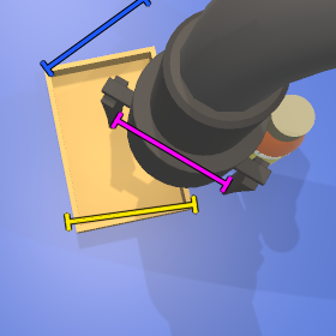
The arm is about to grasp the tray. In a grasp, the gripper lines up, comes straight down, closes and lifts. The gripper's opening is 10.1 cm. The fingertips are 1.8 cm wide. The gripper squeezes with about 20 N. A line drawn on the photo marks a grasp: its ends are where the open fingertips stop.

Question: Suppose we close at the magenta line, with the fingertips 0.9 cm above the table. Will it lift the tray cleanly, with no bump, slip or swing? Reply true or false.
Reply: true
